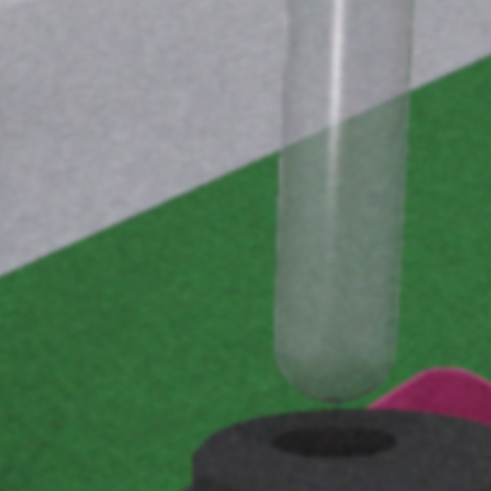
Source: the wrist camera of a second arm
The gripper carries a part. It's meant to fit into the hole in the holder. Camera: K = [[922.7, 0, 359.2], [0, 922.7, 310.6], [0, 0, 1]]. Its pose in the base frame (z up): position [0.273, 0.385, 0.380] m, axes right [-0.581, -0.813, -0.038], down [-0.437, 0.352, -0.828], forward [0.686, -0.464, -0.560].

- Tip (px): (333, 400)
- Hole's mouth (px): (334, 441)
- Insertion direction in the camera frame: [0.00, 0.99, 0.11]
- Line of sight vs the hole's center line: 76 deg
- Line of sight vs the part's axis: 76 deg
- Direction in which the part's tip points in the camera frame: [-0.05, 0.99, 0.14]
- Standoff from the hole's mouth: 7.6 mm
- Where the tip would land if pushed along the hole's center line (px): (333, 440)
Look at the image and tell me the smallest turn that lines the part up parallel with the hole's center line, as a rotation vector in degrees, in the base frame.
[-1, 3, 1]
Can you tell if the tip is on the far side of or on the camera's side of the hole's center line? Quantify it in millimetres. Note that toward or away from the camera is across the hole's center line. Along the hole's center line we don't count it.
0.2 mm to the far side
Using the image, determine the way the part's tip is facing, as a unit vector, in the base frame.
[-0.31, 0.32, -0.89]
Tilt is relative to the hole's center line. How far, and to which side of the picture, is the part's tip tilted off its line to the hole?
3° to the left
